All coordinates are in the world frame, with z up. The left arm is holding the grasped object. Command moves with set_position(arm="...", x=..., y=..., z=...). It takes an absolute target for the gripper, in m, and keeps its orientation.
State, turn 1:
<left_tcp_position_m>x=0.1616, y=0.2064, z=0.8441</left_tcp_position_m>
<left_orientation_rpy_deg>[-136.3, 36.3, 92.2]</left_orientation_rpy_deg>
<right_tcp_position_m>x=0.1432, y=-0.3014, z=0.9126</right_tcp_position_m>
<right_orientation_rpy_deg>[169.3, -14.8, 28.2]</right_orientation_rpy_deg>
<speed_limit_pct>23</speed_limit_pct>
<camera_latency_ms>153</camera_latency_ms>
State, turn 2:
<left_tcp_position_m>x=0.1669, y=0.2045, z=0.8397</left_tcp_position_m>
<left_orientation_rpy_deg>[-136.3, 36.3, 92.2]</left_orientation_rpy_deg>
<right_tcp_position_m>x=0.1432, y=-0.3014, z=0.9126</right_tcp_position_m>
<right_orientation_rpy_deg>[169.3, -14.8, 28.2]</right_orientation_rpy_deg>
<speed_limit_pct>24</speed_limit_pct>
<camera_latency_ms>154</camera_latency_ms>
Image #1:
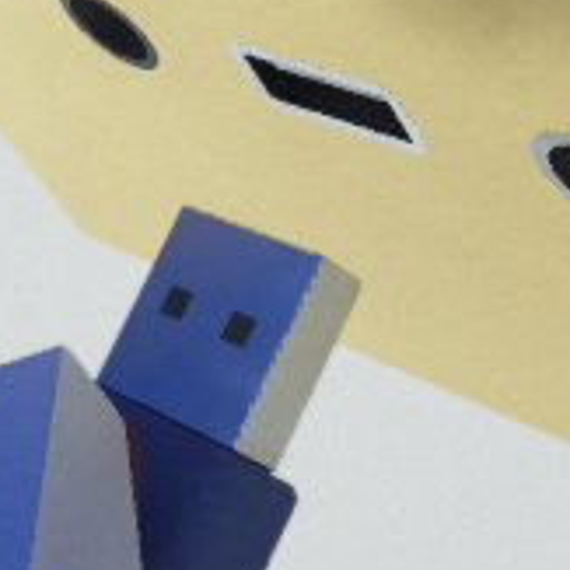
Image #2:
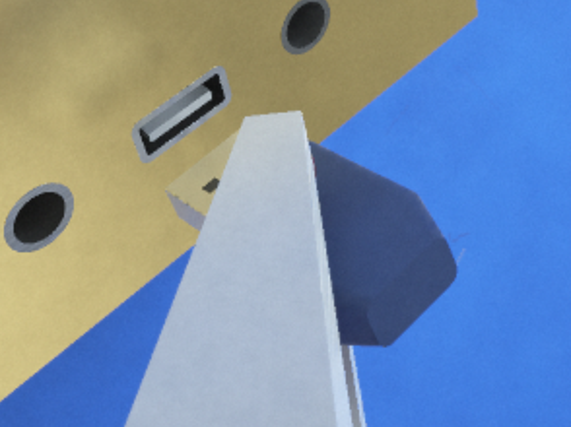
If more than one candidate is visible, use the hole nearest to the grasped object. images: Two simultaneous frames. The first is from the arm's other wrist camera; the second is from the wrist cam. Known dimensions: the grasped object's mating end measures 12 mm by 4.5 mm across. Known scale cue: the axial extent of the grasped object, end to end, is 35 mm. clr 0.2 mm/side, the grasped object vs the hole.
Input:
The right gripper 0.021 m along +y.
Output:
set_position(arm="right", x=0.1432, y=-0.2804, z=0.9126)
